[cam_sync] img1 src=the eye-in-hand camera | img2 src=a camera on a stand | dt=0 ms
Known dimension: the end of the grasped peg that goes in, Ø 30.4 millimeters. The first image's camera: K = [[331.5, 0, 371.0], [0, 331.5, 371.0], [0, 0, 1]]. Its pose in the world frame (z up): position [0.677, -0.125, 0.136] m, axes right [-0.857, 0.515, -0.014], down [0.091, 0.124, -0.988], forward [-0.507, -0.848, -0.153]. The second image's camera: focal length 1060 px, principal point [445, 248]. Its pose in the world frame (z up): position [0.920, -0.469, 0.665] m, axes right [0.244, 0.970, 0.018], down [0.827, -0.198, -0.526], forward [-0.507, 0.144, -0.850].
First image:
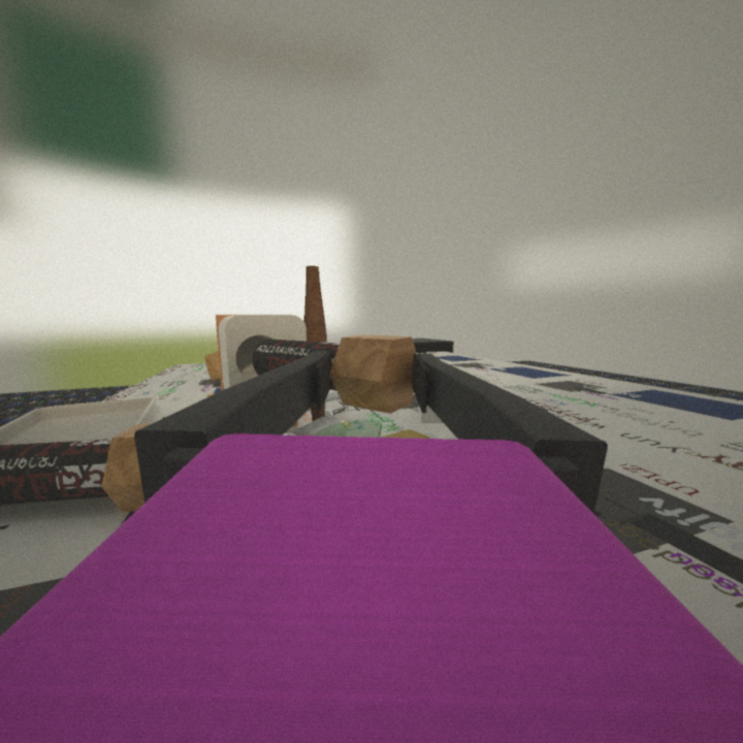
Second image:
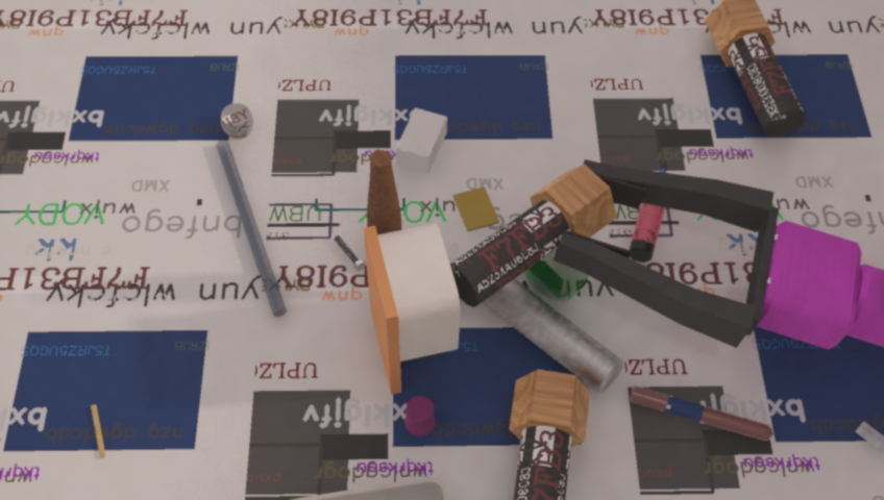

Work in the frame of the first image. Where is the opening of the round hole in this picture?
[260, 358]
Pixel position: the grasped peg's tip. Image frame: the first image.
[269, 359]
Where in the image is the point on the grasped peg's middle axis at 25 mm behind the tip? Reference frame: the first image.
[293, 362]
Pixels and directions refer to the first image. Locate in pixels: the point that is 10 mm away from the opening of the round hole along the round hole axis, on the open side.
[263, 359]
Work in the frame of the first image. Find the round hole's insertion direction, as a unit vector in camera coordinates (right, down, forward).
[-0.51, -0.12, 0.85]
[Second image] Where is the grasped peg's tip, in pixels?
[461, 286]
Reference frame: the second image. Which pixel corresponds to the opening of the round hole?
[449, 295]
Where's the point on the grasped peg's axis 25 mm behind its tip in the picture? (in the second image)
[492, 264]
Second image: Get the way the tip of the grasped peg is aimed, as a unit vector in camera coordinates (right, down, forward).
[-0.77, 0.53, -0.37]
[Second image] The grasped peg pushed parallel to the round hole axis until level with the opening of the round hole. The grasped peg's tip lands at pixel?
[447, 289]
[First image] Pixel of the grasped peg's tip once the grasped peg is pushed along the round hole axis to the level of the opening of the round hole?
[266, 358]
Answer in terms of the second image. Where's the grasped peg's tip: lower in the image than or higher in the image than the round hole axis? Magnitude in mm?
higher, 4.1 mm
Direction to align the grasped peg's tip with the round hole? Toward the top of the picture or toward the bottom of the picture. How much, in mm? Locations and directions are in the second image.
down, 4.1 mm
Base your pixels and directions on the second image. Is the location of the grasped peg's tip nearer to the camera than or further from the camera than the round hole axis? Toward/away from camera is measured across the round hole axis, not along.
further
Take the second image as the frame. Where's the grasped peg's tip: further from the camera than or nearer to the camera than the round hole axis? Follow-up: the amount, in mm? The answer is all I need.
further, 2.7 mm
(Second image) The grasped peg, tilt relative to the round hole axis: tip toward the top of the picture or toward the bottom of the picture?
down
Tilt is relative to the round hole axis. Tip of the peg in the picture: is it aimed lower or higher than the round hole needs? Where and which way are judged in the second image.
lower
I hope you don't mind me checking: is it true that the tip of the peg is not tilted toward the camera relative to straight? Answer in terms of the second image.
No
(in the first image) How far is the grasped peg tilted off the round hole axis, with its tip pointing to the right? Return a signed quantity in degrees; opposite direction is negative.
-25.7
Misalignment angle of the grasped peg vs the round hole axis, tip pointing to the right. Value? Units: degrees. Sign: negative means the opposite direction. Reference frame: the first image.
-25.7
